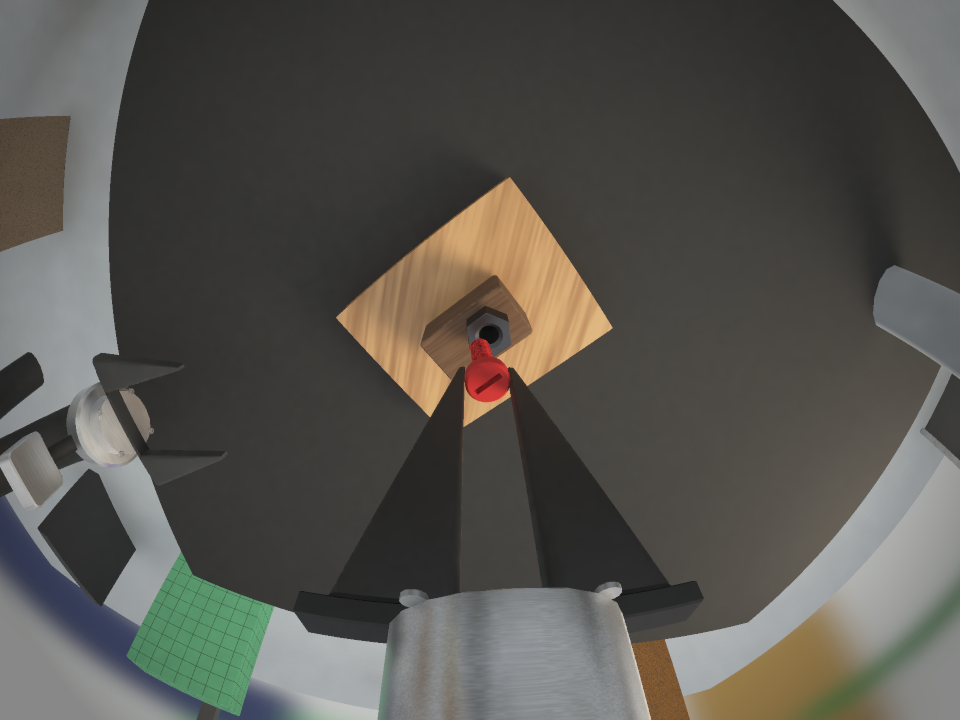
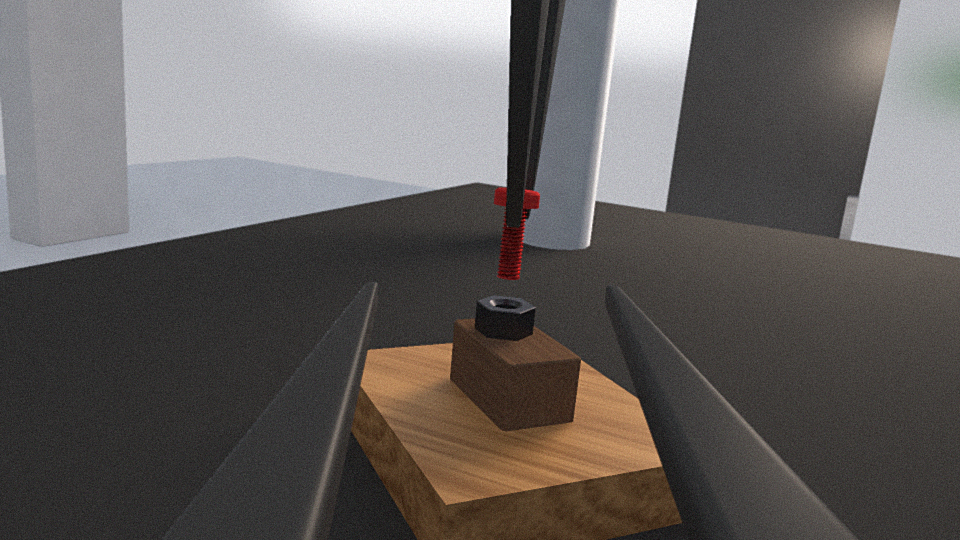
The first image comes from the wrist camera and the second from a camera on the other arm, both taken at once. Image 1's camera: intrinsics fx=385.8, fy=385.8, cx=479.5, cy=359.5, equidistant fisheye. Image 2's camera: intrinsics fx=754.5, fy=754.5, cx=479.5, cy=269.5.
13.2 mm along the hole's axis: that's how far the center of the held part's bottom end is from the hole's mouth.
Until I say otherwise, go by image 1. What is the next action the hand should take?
Tilt the held part's back end 4 degrees to the left, pivoting on its tip. Move the held part 5.2 mm to the right. Then guide it straight in.
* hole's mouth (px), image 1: (489, 336)
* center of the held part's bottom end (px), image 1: (479, 347)
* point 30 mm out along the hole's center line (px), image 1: (491, 360)
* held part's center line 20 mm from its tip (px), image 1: (483, 365)
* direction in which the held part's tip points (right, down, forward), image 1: [-0.09, -0.43, 0.90]
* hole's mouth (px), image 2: (506, 303)
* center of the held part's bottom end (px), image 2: (508, 277)
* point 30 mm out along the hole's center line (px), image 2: (512, 236)
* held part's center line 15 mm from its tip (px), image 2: (512, 243)
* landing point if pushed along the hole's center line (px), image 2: (505, 307)
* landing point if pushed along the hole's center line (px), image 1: (479, 337)
